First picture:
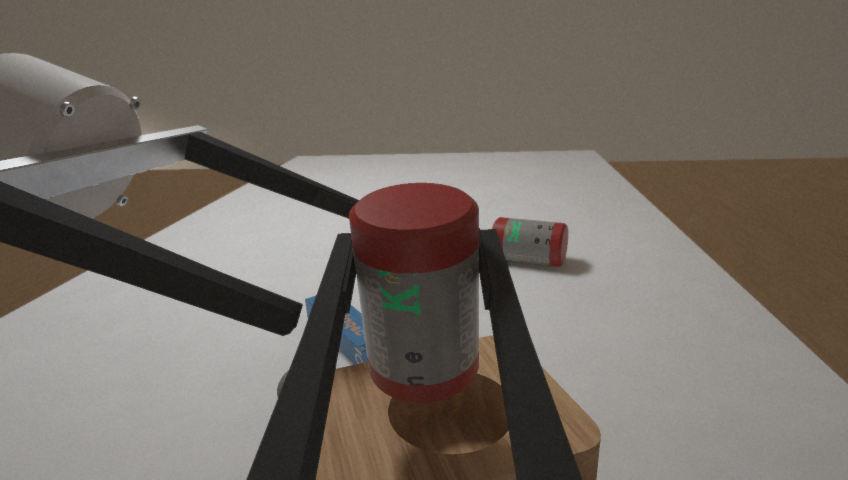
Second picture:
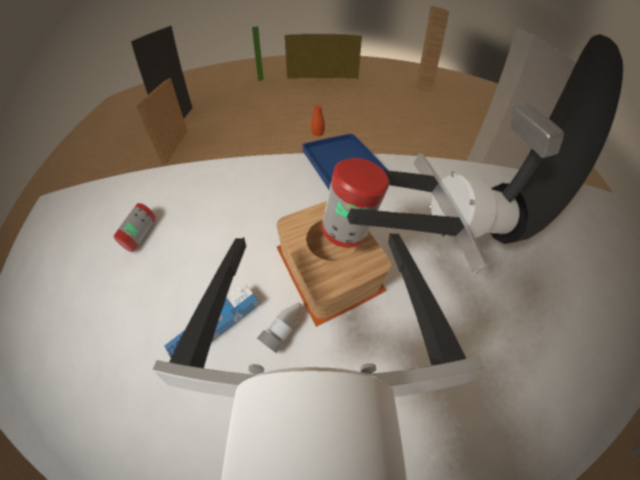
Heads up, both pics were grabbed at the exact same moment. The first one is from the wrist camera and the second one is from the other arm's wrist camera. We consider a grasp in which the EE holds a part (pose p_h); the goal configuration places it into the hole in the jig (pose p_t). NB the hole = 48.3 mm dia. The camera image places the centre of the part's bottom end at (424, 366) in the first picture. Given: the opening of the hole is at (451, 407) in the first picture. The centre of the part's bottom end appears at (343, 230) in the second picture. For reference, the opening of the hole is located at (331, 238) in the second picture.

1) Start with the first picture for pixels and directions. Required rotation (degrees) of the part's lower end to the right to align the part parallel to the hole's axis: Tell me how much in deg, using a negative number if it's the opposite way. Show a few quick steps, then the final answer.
Lower end at (424, 366)
50 mm back along its center line: (415, 240)
If it were straight, that would be at (417, 232)
The difference has a component of 1.5 px to the left
At about 3.2 px/mm, that's 1.5 / 3.2 = 0.5 mm
Its rear end leans asin(0.5 / 50) = 1° that way, so its lower end points to the right
Answer: -1

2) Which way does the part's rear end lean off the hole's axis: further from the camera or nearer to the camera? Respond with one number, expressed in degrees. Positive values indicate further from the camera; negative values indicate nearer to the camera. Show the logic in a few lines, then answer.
If it were straight, the part would be seen about 56° from end-on
It's seen about 49° from end-on
Its rear end leans 56 - 49 = 7° nearer to the camera, so its lower end points further from the camera
Answer: -7

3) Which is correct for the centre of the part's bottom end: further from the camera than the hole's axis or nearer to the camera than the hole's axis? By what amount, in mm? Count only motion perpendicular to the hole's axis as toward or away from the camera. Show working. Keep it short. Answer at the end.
The first picture: lower end at (424, 366), hole at (451, 407)
The second picture: lower end at (343, 230), hole at (331, 238)
Let g be the gap along the axis, d the offset away from the first picture's camera, and s the offset to the right in the first picture
s ≈ -9.2 mm
In the first picture it looks 13.8 mm out along the axis: 0.78 g + 0.63 d + 0.02 s = 13.8
In the second picture it looks 9.7 mm across the axis (right is positive): -0.97 d - 0.24 s = 9.7
Solving: g = 24.2 mm, d = -7.7 mm
Answer: 7.7 mm nearer

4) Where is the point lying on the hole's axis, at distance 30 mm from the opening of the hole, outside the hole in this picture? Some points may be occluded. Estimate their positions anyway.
(449, 338)

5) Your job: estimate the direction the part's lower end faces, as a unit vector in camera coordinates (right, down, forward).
[0.05, 0.89, 0.46]

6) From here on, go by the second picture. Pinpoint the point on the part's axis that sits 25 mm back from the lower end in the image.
(350, 210)

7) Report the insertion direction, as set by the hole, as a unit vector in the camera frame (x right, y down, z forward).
[-0.01, 0.57, 0.82]

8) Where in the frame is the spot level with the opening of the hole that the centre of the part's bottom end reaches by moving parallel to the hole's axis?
(341, 245)

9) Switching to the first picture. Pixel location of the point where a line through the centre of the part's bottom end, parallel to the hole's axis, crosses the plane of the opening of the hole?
(427, 421)

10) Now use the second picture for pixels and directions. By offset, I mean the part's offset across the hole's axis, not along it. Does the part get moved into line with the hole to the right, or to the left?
left

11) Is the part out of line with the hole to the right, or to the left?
right

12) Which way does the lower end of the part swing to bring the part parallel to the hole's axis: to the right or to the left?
Right

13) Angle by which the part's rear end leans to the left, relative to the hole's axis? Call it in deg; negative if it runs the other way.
-7
